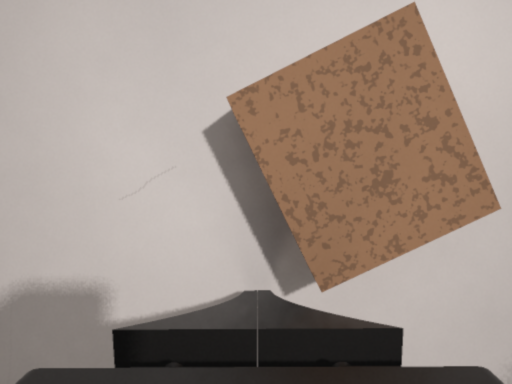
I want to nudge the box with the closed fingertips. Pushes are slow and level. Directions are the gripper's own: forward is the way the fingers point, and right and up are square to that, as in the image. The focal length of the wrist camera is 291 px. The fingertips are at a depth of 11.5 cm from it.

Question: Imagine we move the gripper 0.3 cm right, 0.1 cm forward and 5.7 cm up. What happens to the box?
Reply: It slides, and turns clockwise by about 20° (seen from above).

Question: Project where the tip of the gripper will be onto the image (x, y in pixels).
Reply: (263, 153)

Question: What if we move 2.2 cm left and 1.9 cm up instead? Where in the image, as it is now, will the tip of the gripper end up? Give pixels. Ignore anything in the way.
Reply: (199, 254)

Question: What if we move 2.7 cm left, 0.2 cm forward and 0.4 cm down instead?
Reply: (189, 306)
